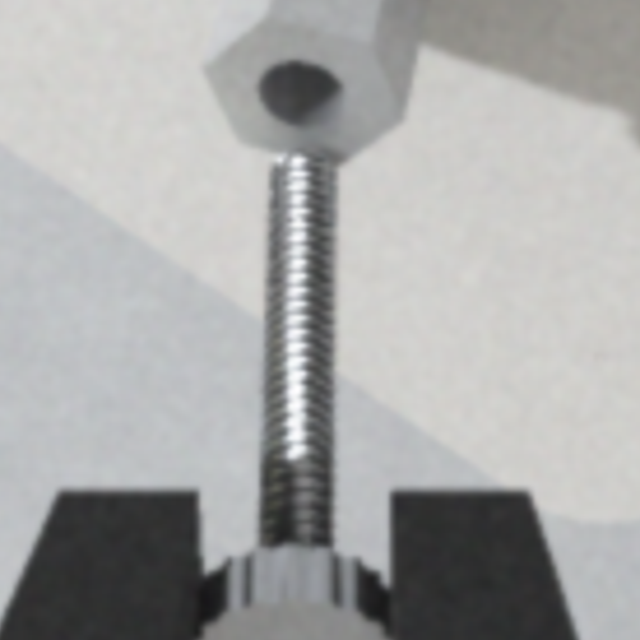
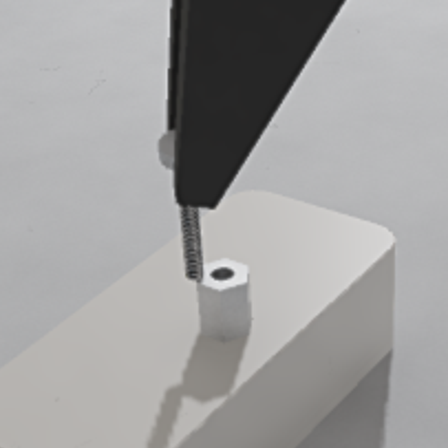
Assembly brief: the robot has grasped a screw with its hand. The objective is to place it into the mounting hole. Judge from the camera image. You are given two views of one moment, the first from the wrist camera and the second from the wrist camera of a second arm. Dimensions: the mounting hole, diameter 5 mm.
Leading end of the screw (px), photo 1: (303, 171)
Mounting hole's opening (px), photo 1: (302, 95)
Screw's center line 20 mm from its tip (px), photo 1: (297, 452)
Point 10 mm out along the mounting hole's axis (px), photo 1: (269, 228)
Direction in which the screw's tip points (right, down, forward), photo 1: [0.00, -0.81, 0.59]
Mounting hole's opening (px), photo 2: (222, 274)
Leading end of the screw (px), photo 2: (194, 274)
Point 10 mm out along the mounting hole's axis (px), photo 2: (219, 230)
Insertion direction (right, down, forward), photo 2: [0.03, 0.78, 0.62]
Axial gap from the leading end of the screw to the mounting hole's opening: 0 mm
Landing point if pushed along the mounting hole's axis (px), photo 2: (195, 276)
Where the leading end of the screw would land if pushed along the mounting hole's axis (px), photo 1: (304, 166)

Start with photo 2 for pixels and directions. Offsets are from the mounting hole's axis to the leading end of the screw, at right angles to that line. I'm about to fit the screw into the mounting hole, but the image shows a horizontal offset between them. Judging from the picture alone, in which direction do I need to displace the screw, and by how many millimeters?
Right, 6 mm.

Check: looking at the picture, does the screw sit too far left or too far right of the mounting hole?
Too far left

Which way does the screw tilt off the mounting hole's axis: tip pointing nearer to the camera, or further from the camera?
Further

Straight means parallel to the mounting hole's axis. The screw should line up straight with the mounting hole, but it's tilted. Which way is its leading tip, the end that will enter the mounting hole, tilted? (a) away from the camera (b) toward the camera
a
